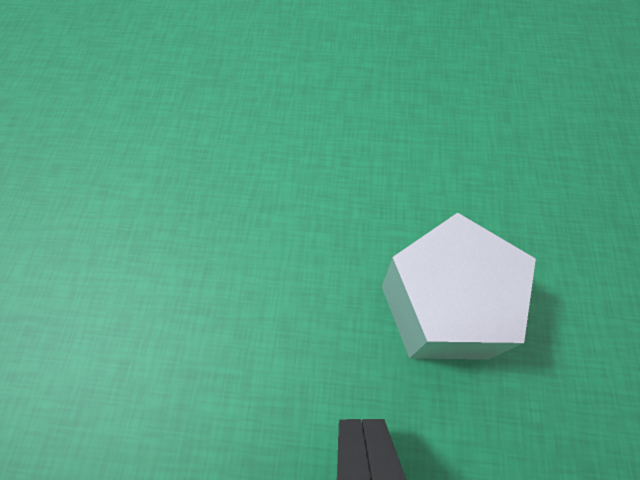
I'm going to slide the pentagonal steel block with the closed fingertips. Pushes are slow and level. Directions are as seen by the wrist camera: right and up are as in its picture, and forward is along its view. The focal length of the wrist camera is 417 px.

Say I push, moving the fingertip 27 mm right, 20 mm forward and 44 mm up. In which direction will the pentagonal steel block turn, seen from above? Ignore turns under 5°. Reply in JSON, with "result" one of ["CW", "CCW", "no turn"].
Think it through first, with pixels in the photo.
The push goes from (361, 435) to (436, 274).
In the photo, it goes mostly up.
The center of mass is at (453, 294).
The push's line passes left of the center of mass.
Pushing up, left of the center of mass, turns it clockwise.
Answer: {"result": "CW"}
